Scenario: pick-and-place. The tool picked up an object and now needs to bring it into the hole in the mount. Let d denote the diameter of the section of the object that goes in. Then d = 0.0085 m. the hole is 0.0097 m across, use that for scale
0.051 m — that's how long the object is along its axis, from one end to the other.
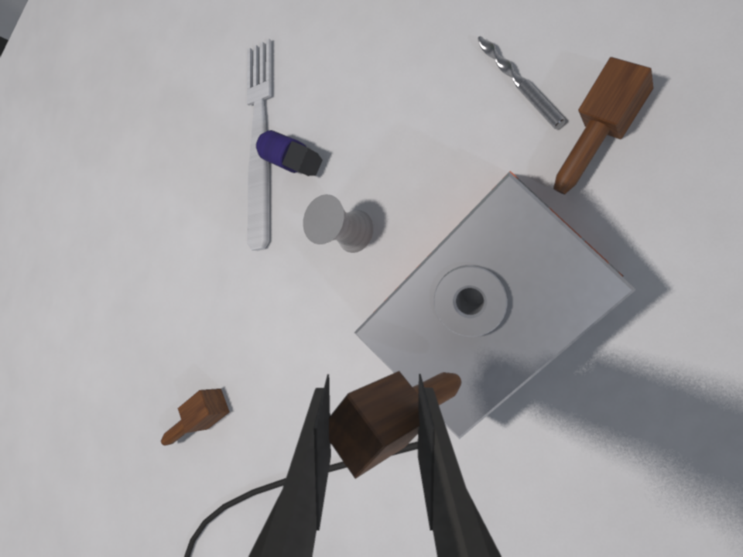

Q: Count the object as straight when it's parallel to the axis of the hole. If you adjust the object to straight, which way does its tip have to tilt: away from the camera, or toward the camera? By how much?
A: Away from the camera, 7.7 degrees

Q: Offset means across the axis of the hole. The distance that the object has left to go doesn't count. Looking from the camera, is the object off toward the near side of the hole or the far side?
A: Far side

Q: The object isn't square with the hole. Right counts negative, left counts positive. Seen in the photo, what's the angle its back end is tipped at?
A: 22.3°

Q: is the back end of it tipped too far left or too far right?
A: left
